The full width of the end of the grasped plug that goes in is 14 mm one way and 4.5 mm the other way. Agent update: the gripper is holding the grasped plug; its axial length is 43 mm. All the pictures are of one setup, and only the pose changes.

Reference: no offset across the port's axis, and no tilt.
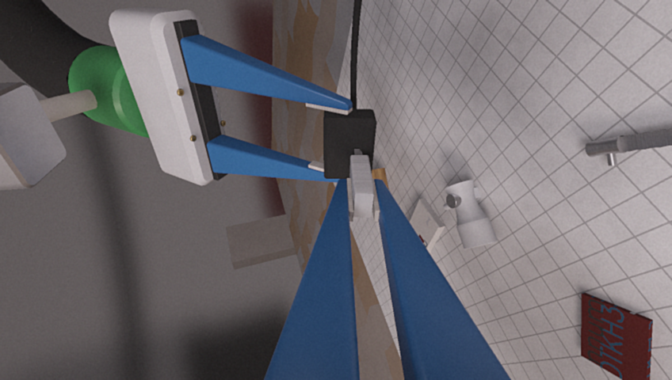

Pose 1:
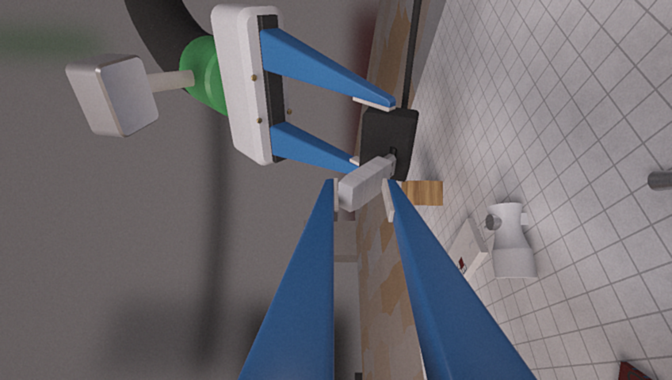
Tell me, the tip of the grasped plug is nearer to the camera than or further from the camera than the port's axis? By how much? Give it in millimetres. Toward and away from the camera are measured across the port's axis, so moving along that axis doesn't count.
further, 3 mm

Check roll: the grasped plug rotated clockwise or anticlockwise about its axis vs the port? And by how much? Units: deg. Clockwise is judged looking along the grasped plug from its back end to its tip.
0 degrees

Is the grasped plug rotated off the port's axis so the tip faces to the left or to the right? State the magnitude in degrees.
right, 21 degrees

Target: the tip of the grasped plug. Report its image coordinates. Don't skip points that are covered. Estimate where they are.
(391, 165)

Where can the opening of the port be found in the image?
(392, 158)

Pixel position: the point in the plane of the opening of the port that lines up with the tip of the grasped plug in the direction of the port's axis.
(392, 163)

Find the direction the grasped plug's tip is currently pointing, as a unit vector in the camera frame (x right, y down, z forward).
[0.65, -0.40, 0.65]

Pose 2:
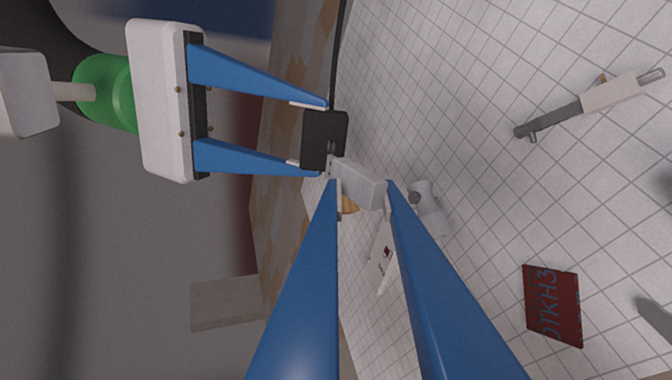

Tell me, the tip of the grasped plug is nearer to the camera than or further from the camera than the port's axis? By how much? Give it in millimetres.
further, 1 mm

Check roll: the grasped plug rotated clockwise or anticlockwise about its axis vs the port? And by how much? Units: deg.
0 degrees

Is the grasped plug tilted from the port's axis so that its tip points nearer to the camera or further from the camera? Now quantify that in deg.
nearer, 7 degrees

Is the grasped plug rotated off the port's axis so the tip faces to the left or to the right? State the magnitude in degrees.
left, 32 degrees

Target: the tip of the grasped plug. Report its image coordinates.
(329, 165)

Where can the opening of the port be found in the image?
(330, 151)

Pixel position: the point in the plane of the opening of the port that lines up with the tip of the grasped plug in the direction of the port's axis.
(328, 152)

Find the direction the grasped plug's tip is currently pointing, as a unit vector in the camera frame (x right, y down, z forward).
[-0.55, -0.40, 0.73]

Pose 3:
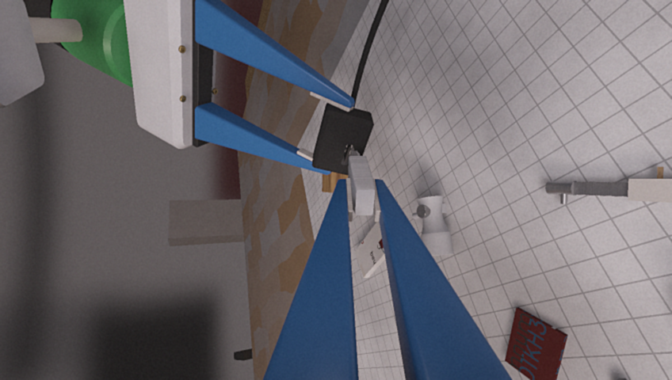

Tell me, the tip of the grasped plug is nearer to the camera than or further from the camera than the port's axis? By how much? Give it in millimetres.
nearer, 1 mm

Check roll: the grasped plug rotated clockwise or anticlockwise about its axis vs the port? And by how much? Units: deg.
anticlockwise, 14 degrees

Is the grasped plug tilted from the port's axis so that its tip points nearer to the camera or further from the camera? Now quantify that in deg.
further, 4 degrees

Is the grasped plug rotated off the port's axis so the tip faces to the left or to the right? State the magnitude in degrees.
left, 3 degrees

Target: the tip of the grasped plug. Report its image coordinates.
(355, 161)

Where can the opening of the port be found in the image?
(347, 155)

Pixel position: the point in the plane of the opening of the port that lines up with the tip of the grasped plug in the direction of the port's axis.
(354, 152)

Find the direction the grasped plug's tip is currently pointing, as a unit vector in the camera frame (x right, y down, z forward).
[-0.04, -0.52, 0.85]

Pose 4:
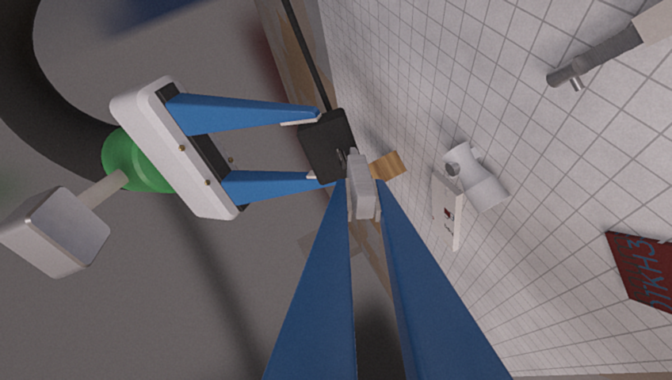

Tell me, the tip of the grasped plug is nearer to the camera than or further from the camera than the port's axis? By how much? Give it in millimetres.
nearer, 2 mm

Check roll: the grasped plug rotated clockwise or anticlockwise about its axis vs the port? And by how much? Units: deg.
clockwise, 20 degrees

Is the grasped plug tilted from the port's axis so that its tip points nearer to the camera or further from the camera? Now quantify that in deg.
nearer, 3 degrees

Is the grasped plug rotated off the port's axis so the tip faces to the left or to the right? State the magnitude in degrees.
left, 3 degrees

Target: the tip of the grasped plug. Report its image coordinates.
(353, 157)

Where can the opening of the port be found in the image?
(342, 158)

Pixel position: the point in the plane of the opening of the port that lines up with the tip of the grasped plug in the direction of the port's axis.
(353, 155)

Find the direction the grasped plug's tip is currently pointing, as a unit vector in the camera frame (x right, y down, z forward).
[-0.08, -0.63, 0.77]
